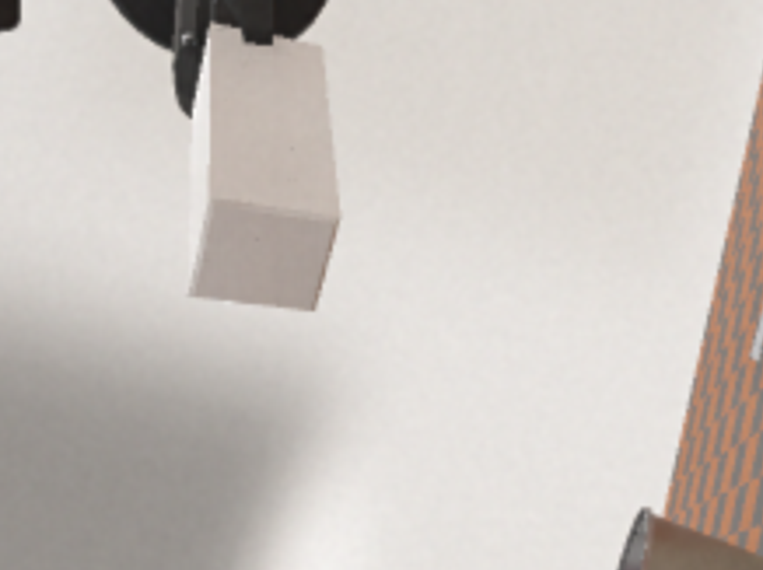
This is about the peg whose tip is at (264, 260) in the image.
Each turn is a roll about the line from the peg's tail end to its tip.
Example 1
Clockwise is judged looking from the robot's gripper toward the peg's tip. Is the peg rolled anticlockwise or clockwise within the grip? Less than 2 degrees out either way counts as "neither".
Anticlockwise
